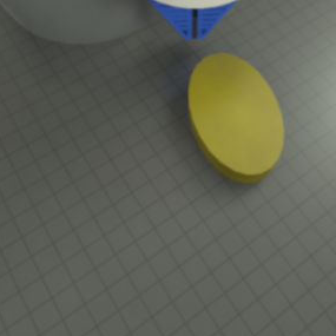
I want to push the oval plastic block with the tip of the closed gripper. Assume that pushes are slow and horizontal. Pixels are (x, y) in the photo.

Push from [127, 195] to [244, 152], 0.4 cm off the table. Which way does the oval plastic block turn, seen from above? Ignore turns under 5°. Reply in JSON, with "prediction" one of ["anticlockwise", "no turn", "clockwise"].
{"prediction": "anticlockwise"}

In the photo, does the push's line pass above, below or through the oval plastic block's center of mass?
Below it
